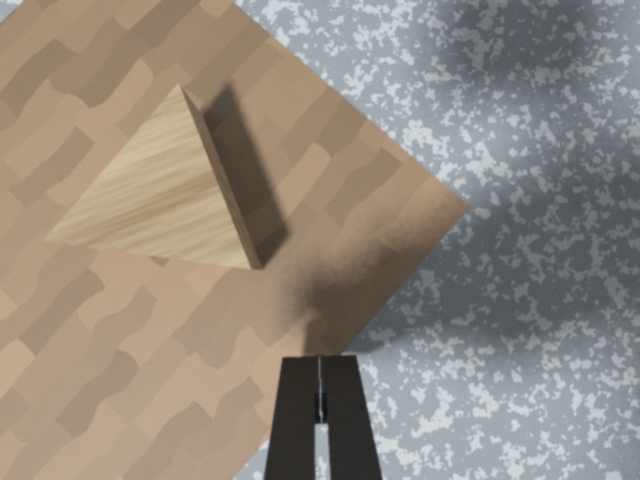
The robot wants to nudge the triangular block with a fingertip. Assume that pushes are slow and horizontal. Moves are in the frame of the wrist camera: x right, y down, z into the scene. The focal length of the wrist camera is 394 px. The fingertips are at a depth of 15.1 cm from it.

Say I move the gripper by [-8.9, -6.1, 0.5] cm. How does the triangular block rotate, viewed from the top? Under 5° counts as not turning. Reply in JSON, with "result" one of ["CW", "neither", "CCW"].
{"result": "CW"}

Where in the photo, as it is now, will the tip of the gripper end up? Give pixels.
[94, 210]

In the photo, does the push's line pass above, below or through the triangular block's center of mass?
Below it
